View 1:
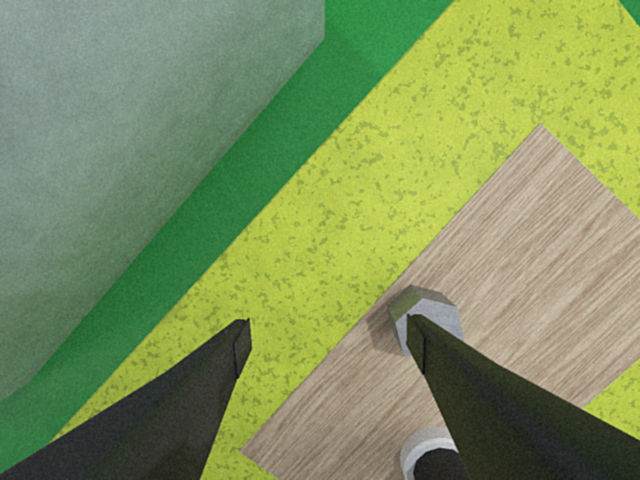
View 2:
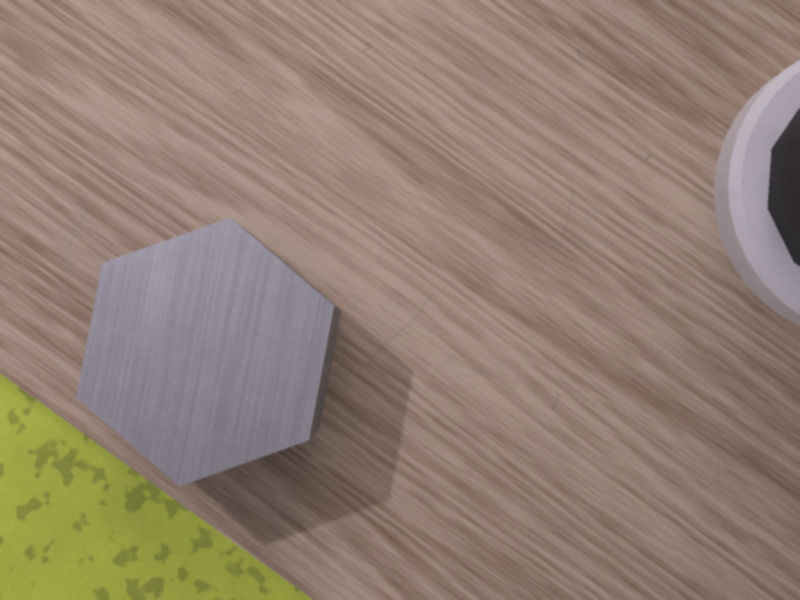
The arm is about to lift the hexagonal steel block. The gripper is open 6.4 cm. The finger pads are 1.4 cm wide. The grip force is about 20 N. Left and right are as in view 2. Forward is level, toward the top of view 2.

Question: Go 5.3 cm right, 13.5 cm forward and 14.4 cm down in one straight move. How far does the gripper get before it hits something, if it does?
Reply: All the way
